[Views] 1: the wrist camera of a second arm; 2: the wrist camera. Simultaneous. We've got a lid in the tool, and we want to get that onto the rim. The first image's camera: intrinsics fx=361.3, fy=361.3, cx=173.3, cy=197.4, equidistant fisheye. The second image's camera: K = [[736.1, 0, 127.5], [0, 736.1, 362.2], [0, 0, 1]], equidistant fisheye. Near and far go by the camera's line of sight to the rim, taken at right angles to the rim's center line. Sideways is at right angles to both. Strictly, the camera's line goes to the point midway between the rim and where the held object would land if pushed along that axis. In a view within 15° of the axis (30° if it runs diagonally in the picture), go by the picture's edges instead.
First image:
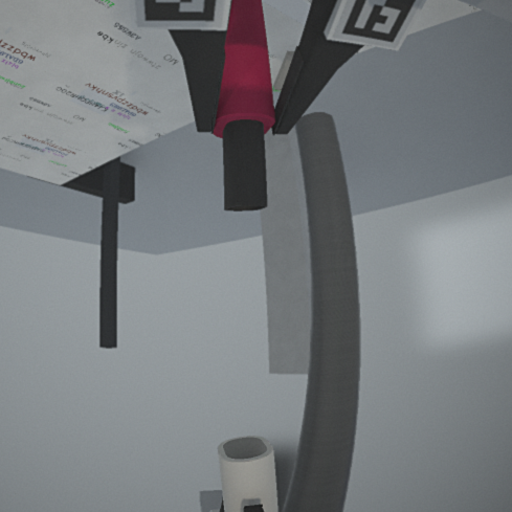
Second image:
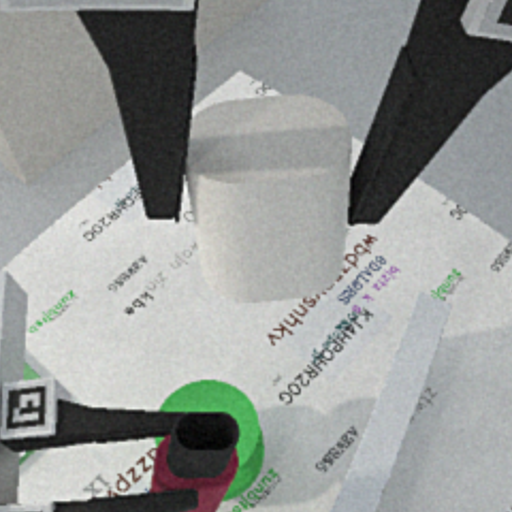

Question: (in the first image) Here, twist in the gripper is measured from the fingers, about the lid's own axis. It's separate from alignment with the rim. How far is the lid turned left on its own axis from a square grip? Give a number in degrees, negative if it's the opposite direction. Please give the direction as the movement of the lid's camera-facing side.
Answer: -1

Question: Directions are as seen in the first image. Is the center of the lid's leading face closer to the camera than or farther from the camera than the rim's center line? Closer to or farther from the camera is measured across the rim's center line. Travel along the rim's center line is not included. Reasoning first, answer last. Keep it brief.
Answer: The first image: leading end at [244, 447], rim at [245, 208]
The second image: leading end at [272, 259], rim at [206, 431]
Let g be the gap along the axis, d the offset away from the first image's camera, and s the offset to the right in the first image
s ≈ 1.4 mm
In the first image it looks 71.9 mm out along the axis: 1.0 g + 0.09 d = 71.9
In the second image it looks 1.8 mm across the axis (right is positive): 0.85 d - 0.53 s = 1.8
Solving: g = 71.6 mm, d = 3.0 mm
Final answer: Farther

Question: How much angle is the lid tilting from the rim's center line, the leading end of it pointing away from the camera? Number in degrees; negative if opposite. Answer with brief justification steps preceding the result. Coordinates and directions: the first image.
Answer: If it were straight, the lid would be seen about 122° from end-on
It's seen about 112° from end-on
Its back end leans 122 - 112 = 10° closer to the camera, so its leading end points farther from the camera
Final answer: 10

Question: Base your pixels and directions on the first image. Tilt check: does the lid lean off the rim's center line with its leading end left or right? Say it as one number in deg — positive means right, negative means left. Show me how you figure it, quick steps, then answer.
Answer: Leading end at [244, 447]
20 mm back along its center line: [249, 500]
If it were straight, that would be at [240, 495]
The difference has a component of 9.5 px right
At about 3.16 px/mm, that's 9.5 / 3.16 = 3.0 mm
Its back end leans asin(3.0 / 20) = 9° that way, so its leading end points left
Final answer: -9

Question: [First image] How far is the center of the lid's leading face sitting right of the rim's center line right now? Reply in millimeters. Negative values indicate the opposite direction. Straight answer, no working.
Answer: 1.4

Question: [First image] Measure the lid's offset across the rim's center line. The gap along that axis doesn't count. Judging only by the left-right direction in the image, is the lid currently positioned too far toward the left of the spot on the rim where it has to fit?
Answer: No
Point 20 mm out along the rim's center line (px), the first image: [245, 283]
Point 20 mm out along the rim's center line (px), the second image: [216, 400]
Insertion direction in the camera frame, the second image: [-0.01, 0.42, 0.91]
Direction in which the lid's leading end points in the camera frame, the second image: [0.19, 0.51, 0.84]
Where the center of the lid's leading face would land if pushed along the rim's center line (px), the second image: [216, 424]
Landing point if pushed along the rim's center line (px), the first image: [250, 209]
